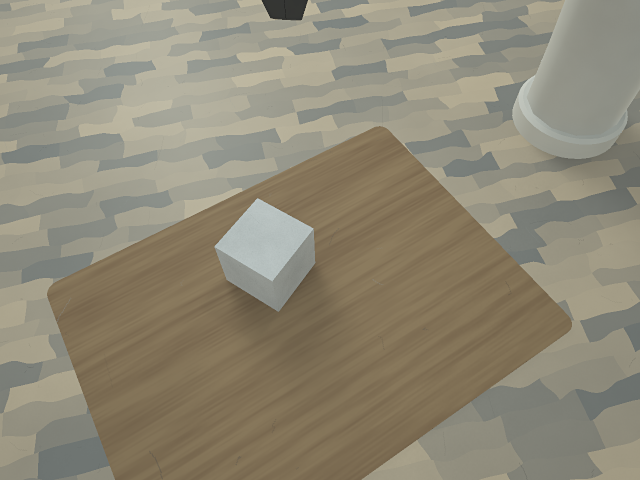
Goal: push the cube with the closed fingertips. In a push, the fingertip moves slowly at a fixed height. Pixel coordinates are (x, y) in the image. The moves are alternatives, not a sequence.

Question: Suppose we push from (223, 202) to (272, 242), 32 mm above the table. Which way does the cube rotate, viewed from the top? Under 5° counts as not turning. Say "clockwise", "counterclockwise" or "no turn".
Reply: clockwise

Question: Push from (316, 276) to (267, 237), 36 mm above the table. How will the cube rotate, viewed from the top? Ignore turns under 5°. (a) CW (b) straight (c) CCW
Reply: c

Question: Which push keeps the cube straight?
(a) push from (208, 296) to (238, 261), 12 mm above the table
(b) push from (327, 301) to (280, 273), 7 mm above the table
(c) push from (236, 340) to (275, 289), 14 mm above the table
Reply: (b)

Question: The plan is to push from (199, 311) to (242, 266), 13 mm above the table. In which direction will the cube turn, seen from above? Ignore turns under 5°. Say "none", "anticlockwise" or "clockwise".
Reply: clockwise

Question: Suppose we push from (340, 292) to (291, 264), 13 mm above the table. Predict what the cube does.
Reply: It slides, and turns counterclockwise by about 25° (seen from above).

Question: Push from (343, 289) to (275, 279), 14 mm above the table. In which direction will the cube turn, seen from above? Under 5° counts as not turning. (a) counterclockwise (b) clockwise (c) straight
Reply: b

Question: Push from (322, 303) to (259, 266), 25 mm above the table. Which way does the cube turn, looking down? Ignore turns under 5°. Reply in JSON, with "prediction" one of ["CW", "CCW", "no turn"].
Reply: {"prediction": "CW"}

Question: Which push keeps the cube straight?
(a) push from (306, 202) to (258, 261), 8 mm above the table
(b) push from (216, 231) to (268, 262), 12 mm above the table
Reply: (b)
